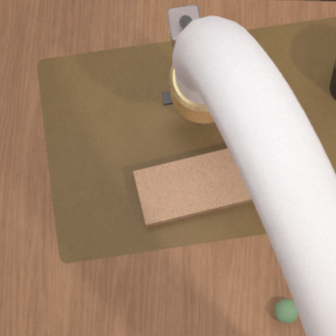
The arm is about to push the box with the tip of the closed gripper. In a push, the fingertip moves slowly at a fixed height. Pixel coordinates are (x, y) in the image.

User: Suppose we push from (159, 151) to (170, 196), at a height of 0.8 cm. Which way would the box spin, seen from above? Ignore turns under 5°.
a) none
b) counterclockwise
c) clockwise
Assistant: b
